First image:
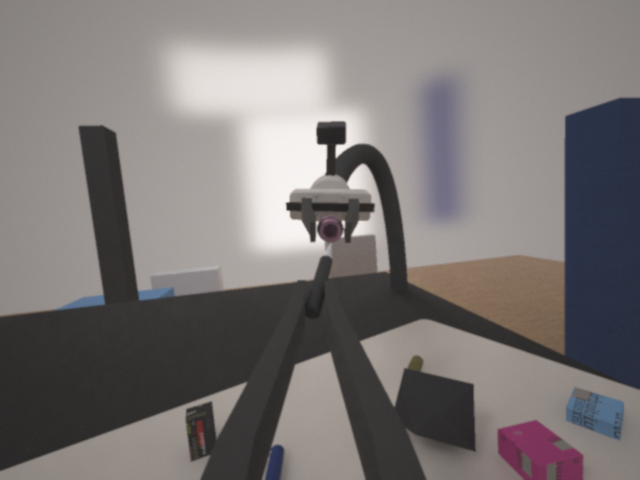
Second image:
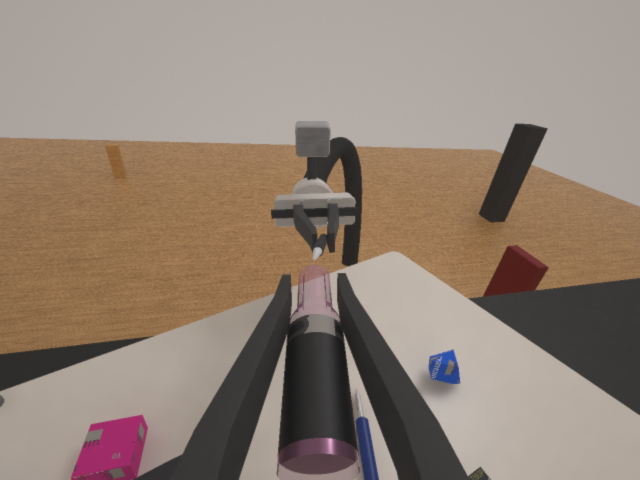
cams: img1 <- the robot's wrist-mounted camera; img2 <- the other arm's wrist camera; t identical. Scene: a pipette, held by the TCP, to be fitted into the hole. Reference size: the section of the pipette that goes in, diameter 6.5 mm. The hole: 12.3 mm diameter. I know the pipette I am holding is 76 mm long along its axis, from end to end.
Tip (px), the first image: (330, 244)
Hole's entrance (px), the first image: (330, 231)
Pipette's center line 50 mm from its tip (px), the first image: (319, 283)
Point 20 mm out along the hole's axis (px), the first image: (330, 232)
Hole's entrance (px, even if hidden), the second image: (314, 277)
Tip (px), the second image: (313, 259)
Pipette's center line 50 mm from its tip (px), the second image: (321, 243)
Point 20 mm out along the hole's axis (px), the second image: (313, 256)
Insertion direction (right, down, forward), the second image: [0.03, 0.53, -0.84]
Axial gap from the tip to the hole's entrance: 27.0 mm
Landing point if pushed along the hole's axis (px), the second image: (314, 287)
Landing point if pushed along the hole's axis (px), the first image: (330, 240)
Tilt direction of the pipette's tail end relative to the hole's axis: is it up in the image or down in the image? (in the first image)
Down
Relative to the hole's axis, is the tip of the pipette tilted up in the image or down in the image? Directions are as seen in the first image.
Up
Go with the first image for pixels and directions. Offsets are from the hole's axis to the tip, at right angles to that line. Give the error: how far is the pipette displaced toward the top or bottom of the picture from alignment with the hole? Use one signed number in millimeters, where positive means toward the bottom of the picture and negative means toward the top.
+7.6 mm
